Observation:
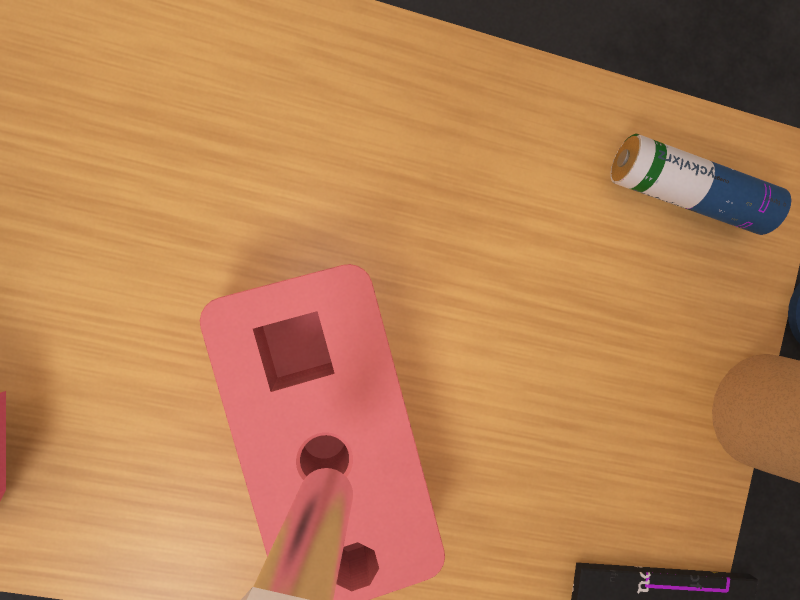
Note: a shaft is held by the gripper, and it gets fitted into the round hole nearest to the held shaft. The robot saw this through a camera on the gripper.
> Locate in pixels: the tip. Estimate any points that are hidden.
[326, 494]
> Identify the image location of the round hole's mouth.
[324, 460]
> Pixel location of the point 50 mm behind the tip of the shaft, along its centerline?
[295, 588]
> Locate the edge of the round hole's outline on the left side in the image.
[299, 462]
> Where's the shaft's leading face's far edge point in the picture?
[326, 521]
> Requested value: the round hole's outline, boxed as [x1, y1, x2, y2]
[300, 436, 349, 484]
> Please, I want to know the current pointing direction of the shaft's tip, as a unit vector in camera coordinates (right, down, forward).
[-0.01, -0.02, 1.00]
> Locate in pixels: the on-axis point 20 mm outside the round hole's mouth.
[325, 480]
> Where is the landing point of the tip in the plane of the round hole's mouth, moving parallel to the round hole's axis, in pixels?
[325, 459]
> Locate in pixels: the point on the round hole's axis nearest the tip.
[325, 495]
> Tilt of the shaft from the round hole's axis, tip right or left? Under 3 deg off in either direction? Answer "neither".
Right
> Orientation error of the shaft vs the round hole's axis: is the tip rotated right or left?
Right
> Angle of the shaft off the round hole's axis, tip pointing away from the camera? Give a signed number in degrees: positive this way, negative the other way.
0
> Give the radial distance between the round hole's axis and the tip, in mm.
0.4 mm
